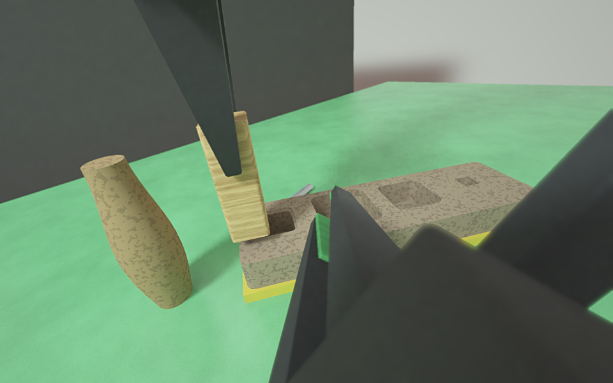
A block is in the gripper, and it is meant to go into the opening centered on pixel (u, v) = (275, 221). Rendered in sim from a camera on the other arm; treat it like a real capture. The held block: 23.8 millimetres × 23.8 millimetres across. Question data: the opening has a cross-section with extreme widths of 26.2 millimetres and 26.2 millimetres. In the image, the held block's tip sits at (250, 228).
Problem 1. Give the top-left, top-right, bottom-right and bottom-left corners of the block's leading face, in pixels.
(233, 221), (267, 214), (270, 235), (232, 243)

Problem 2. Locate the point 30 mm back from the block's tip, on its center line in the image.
(240, 189)

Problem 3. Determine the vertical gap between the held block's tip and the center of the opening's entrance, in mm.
8.0 mm

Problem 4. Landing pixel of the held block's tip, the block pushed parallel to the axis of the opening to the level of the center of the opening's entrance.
(253, 237)

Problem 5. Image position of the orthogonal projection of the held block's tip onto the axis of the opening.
(273, 212)

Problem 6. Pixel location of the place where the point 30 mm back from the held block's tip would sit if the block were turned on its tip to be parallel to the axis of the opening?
(240, 189)

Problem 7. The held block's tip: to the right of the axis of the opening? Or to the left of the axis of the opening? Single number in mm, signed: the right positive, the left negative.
-17.1

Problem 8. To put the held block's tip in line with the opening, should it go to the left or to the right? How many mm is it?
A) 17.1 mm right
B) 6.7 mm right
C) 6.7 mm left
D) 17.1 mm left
A

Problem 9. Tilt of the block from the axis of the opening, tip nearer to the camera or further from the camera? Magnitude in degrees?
0°

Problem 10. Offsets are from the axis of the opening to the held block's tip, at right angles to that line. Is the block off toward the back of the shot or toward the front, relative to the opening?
Toward the front
